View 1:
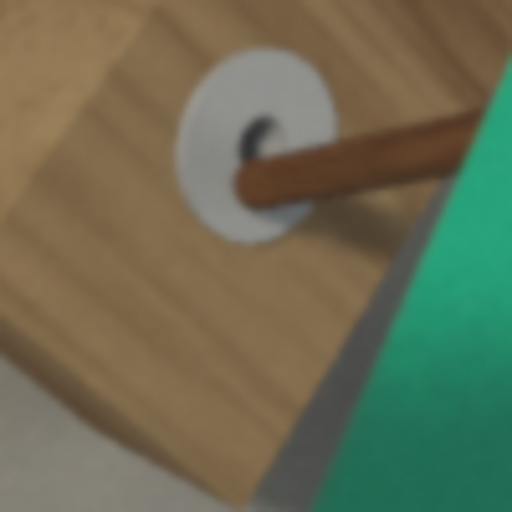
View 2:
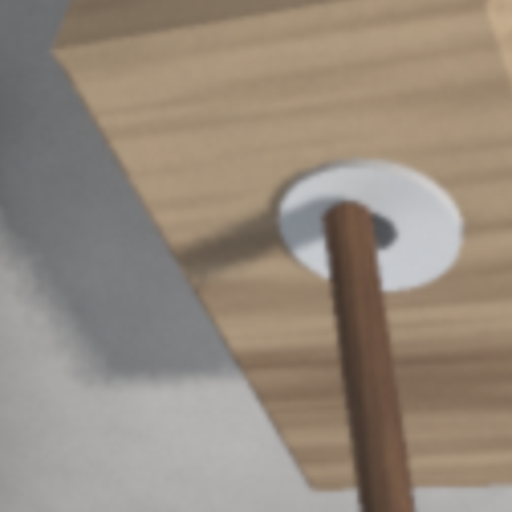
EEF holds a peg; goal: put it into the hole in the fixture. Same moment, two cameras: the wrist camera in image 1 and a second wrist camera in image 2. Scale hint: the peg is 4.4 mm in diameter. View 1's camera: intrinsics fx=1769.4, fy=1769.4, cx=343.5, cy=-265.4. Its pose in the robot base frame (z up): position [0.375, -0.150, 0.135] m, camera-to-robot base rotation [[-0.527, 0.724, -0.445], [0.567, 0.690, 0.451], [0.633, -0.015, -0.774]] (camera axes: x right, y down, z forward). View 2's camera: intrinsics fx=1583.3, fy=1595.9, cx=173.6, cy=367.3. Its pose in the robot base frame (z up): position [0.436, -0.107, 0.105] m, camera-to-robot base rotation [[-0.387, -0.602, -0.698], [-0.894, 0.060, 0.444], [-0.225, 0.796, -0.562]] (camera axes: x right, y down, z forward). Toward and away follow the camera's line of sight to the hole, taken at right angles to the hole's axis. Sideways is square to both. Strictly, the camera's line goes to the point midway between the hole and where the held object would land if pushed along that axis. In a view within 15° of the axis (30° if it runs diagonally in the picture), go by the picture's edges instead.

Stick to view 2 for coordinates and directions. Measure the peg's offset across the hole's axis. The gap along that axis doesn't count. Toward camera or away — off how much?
3 mm toward the camera.
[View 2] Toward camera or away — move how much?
3 mm away from the camera.
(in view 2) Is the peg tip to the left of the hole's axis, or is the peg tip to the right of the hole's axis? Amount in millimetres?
2 mm left
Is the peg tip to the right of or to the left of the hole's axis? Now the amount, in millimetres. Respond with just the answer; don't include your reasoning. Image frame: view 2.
2 mm left
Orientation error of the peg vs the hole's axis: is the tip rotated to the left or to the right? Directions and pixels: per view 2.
left
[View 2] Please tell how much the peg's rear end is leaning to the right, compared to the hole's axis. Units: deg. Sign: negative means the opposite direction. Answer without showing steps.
16
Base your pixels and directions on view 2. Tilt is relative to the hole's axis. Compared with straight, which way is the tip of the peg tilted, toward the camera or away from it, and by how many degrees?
Toward the camera, 4°
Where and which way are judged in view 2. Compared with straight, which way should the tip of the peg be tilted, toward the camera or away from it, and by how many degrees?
Away from the camera, 4°
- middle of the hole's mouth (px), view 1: (262, 145)
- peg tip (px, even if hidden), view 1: (251, 186)
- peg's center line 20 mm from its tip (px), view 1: (389, 158)
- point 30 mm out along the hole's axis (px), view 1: (505, 212)
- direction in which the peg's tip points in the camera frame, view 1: [-0.57, 0.30, 0.76]
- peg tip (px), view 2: (346, 212)
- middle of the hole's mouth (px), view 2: (368, 231)
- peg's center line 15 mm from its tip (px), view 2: (366, 358)
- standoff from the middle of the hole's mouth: 1 mm
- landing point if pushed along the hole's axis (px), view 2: (347, 207)
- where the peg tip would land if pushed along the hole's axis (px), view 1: (247, 184)
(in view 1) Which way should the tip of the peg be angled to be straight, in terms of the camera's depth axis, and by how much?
Toward the camera, 8°
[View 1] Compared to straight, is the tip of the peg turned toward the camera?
No
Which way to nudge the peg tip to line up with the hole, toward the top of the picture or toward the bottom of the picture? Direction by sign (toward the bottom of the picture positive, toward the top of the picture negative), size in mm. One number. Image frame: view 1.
-4
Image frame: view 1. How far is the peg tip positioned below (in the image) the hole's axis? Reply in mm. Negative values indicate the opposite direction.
4
